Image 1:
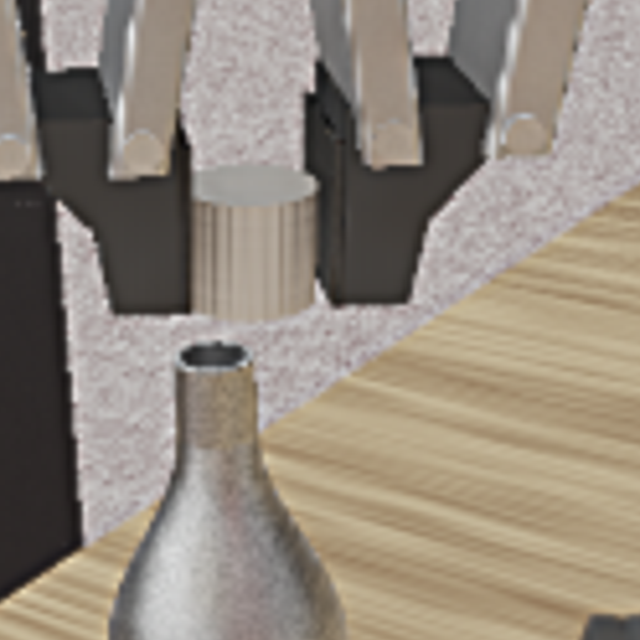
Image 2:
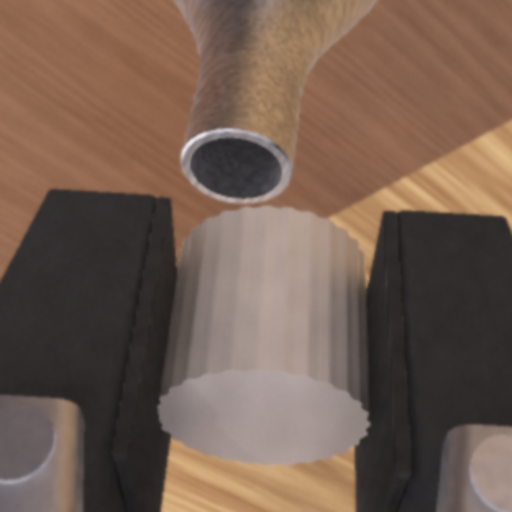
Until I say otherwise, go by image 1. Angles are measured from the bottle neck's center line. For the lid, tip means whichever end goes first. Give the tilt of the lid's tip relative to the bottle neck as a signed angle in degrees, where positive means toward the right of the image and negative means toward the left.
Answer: -2.8°
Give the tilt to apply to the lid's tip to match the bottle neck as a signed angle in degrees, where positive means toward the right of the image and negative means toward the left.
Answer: +2.8°
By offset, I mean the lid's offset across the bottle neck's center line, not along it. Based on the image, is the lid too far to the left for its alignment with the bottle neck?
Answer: No
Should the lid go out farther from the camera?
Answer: Yes
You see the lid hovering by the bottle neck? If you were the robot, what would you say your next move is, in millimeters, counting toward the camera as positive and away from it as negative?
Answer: -1.9 mm
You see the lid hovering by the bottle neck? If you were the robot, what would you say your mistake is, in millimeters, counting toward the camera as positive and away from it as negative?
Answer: +1.9 mm
